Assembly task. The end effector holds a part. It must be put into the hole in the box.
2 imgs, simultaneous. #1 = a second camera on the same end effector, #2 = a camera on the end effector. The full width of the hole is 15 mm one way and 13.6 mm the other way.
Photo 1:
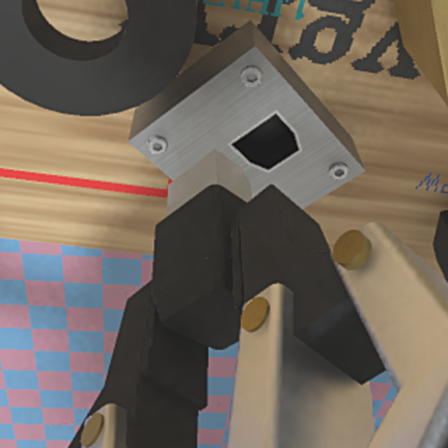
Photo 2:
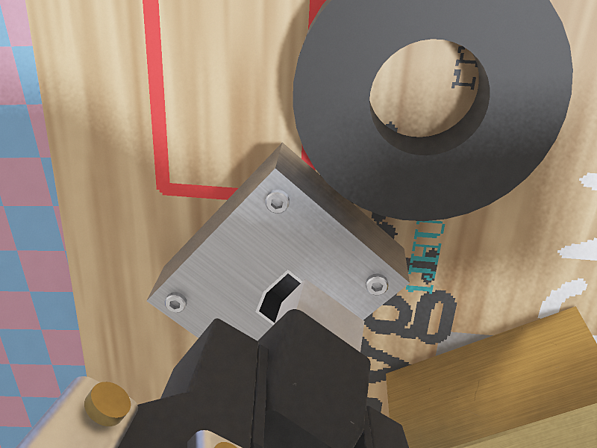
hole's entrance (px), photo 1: (268, 144)
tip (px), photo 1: (213, 181)
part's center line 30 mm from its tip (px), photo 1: (219, 306)
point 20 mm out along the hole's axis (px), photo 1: (277, 194)
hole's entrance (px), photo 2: (292, 307)
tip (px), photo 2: (314, 318)
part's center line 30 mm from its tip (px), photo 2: (285, 441)
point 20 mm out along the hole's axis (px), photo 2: (285, 361)
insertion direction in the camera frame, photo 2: [0.08, -0.48, 0.87]
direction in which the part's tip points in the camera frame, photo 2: [0.18, -0.50, 0.84]
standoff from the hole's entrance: 25 mm
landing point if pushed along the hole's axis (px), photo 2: (320, 252)
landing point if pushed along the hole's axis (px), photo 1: (211, 117)
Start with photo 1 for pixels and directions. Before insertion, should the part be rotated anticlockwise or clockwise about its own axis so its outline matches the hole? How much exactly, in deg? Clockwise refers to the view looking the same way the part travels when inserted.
clockwise, 5 degrees
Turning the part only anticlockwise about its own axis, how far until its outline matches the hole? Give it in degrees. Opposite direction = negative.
-5
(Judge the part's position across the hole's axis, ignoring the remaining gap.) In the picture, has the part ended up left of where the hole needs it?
Yes
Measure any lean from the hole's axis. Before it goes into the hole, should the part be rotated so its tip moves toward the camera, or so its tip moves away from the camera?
It should be rotated so its tip moves away from the camera.
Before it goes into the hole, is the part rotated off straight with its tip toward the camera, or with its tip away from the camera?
It's rotated with its tip toward the camera.
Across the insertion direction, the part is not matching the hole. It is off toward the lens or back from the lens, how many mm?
Toward the lens, 10 mm.
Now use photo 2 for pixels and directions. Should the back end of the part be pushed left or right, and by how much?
Right, 6°
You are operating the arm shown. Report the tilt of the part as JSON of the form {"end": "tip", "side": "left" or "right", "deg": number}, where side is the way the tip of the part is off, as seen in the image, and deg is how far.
{"end": "tip", "side": "right", "deg": 6}
